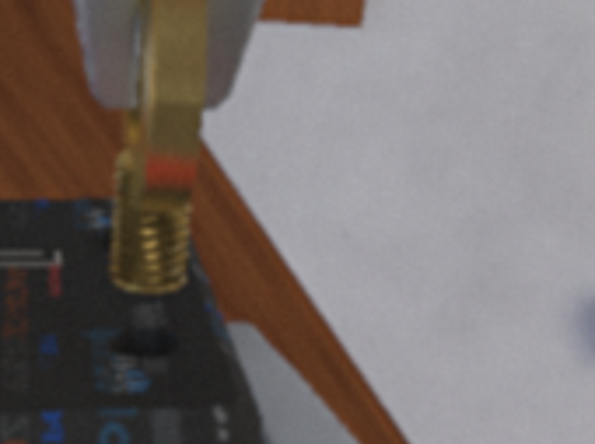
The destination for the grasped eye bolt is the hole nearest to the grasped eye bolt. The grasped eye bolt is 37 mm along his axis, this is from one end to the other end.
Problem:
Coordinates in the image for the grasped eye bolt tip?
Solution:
(147, 279)
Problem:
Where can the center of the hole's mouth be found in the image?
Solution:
(143, 342)
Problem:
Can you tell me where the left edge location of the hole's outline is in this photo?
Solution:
(105, 341)
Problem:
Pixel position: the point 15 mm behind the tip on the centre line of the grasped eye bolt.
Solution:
(155, 141)
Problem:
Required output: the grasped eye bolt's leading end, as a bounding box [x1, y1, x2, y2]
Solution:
[110, 265, 184, 293]
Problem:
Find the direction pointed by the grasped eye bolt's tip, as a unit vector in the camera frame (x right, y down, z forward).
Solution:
[-0.04, 0.96, 0.29]
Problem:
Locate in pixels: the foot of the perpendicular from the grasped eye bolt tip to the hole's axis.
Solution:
(144, 263)
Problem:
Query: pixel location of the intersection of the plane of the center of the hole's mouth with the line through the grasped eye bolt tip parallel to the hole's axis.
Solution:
(146, 360)
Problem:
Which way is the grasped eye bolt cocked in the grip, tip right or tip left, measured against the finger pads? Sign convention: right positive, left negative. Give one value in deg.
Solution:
0.0
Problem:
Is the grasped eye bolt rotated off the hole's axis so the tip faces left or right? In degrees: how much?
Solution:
2.5° left
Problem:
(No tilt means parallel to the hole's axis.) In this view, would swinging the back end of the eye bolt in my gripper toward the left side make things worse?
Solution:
No
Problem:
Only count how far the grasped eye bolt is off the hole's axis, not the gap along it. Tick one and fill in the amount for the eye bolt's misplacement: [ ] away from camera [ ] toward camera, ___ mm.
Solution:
Toward camera, 4.6 mm
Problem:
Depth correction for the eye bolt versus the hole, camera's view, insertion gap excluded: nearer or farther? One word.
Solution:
farther
